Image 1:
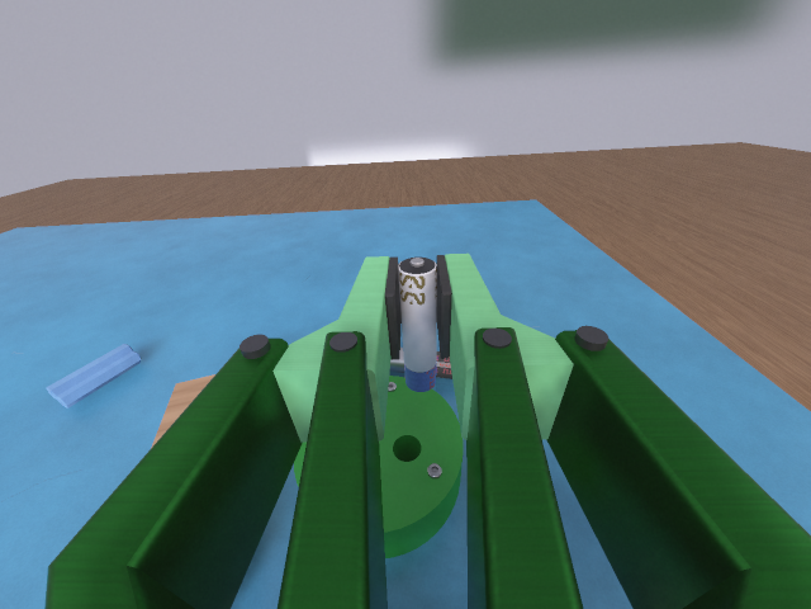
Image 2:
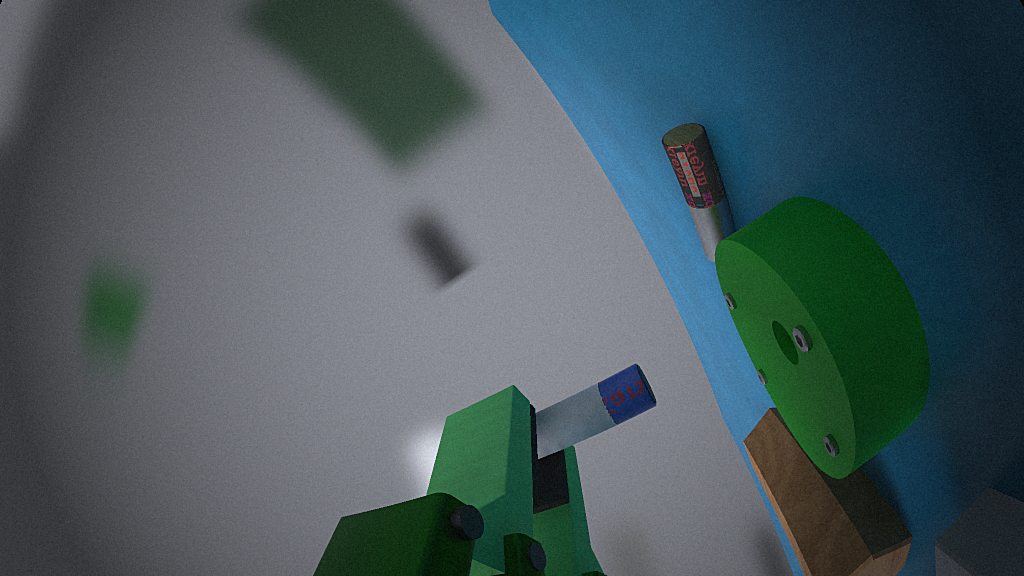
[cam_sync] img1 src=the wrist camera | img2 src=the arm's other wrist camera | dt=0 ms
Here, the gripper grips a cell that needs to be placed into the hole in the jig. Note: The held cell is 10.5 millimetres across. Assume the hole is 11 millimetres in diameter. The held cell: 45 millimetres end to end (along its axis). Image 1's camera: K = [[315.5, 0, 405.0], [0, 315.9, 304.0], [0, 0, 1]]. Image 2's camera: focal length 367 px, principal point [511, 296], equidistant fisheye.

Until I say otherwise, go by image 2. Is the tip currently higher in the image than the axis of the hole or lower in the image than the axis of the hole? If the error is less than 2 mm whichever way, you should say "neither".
Higher
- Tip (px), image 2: [647, 383]
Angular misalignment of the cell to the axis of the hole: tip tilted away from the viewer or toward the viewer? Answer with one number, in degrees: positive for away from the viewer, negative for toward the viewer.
0
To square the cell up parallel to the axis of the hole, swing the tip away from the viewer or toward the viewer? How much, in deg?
0°
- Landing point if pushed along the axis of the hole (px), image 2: [769, 311]
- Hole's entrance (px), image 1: [407, 447]
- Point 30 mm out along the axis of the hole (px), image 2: [668, 411]
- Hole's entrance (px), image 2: [785, 342]
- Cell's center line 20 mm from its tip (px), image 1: [419, 335]
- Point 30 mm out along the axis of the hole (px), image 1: [402, 395]
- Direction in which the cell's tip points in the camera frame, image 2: [0.82, -0.50, -0.29]
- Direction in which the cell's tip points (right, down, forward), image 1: [0.05, 0.83, 0.56]
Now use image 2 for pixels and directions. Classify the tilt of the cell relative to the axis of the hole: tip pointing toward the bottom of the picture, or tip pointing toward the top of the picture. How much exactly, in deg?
0°
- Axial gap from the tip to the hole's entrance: 31.5 mm
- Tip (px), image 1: [420, 380]
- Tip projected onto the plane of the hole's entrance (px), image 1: [422, 436]
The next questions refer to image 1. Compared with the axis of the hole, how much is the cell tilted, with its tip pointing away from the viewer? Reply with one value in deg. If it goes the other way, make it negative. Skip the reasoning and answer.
0
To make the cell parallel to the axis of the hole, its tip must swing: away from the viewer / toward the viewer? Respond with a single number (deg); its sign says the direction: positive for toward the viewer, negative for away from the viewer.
0
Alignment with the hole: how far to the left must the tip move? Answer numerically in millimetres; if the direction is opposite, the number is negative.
+6.2
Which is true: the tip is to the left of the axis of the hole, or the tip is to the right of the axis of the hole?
Right
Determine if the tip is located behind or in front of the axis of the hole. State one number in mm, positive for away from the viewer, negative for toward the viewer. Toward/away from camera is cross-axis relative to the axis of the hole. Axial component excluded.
+4.7
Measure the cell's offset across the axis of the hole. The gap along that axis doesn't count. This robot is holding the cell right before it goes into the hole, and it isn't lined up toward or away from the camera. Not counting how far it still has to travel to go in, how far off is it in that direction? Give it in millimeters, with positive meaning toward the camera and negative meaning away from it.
-4.7 mm
